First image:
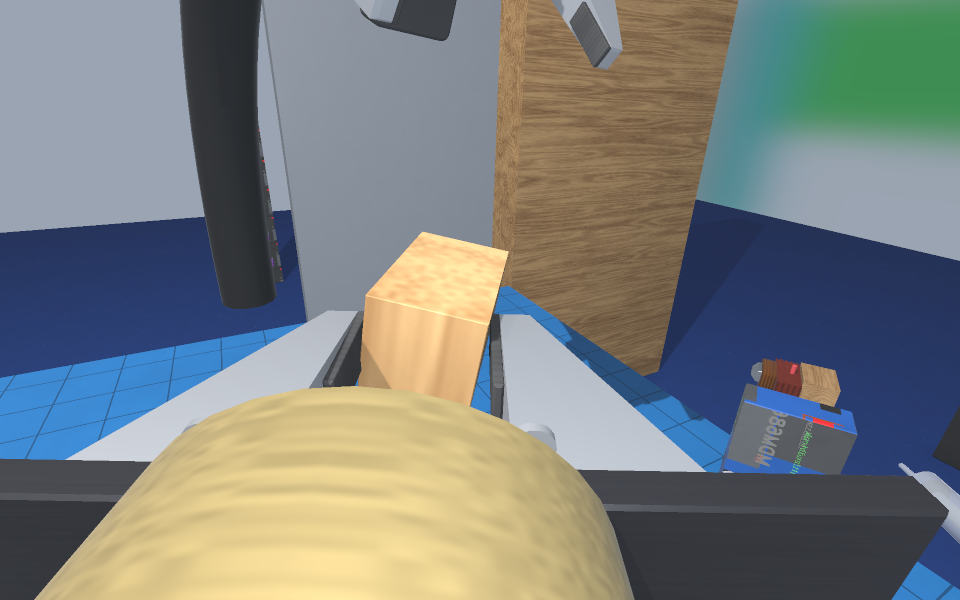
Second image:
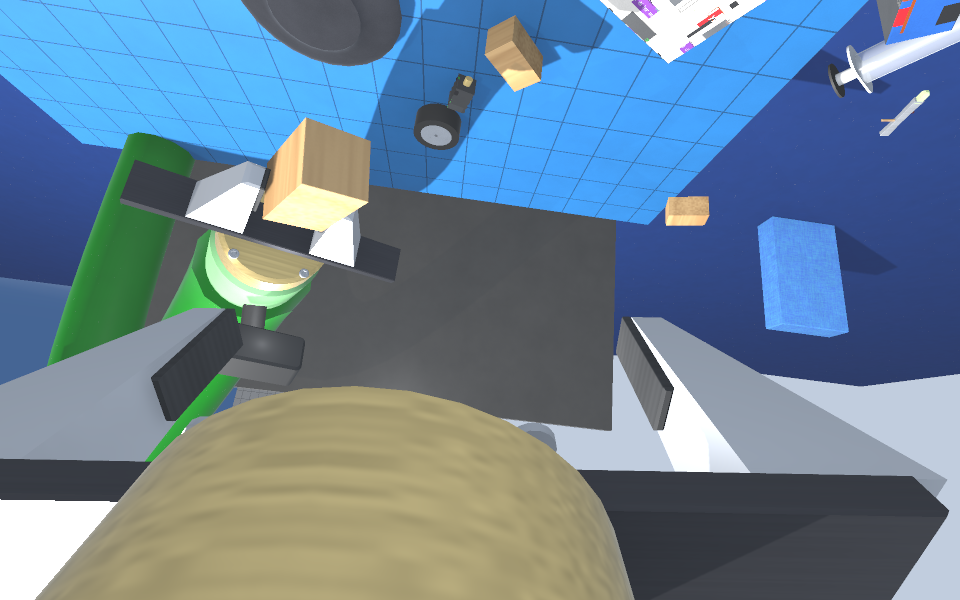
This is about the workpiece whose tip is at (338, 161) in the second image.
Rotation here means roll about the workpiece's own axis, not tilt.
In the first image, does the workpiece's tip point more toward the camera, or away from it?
Away
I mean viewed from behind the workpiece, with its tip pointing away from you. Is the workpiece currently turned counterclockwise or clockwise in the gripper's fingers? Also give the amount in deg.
Clockwise, 10°
